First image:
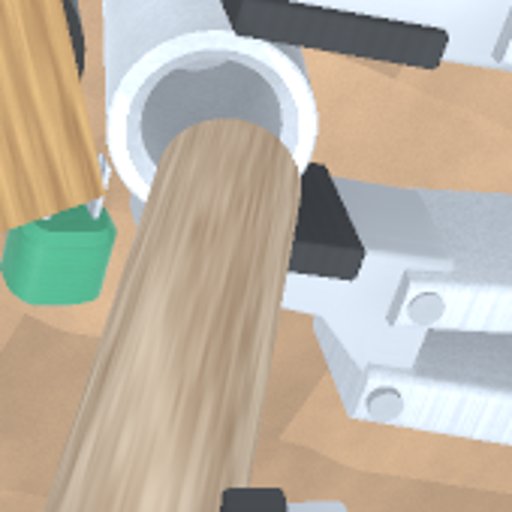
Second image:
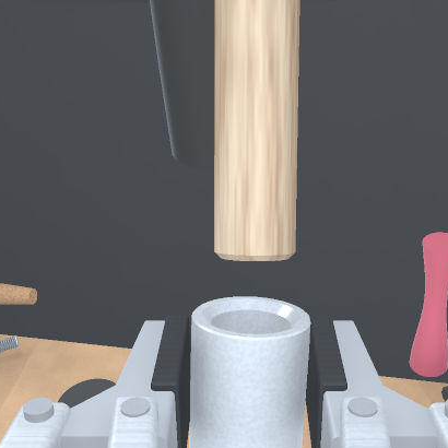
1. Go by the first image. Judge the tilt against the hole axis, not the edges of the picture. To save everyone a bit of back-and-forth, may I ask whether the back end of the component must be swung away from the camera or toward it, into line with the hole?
Away
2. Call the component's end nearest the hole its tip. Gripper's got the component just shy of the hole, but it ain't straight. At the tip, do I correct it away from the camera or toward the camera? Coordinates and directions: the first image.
Toward
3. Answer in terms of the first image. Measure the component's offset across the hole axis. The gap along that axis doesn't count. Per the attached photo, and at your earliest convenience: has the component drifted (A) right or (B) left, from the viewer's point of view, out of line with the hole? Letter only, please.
A
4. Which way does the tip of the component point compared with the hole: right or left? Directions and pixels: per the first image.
Right
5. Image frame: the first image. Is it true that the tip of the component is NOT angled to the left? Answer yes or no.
yes
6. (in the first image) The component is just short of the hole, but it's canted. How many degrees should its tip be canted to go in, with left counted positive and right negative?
+10°
